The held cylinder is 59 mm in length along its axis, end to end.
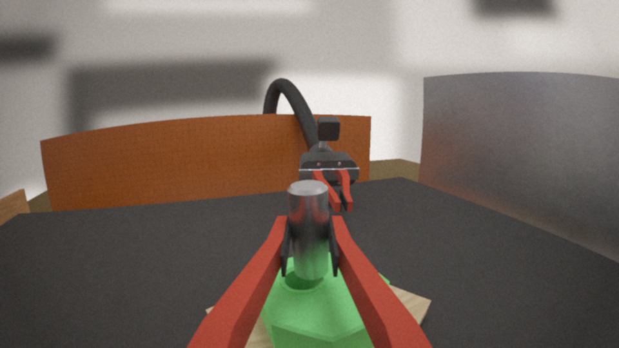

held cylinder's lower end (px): (311, 271)
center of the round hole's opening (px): (301, 277)
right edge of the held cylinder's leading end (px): (325, 270)
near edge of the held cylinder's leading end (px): (311, 280)
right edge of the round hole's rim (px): (318, 276)
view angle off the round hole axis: 51°
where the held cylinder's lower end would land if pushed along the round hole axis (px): (311, 276)
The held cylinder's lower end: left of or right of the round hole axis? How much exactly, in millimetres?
right, 6.6 mm
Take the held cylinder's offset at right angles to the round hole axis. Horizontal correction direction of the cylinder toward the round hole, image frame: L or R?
L
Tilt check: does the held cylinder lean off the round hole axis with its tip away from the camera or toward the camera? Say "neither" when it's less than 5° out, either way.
neither
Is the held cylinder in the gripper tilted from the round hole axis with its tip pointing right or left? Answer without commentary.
right
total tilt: 3°
